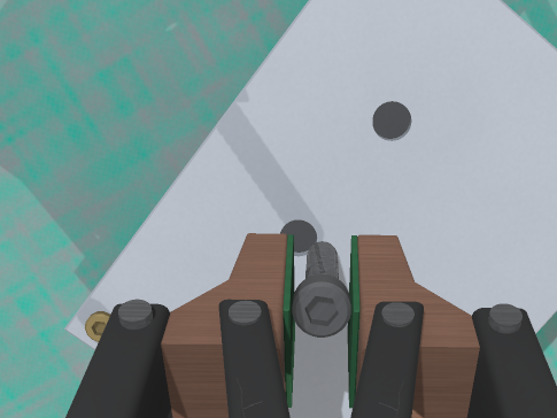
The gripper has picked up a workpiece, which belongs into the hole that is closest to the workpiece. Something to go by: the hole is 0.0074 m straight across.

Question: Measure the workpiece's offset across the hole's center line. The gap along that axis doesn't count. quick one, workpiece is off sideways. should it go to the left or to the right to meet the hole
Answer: to the left
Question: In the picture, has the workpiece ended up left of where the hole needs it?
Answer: No
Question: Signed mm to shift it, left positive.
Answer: 4.6 mm
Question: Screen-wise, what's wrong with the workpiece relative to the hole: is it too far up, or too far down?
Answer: It's too far down on the screen.
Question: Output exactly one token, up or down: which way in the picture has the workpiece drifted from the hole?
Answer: down
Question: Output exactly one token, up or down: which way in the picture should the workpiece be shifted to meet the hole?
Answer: up
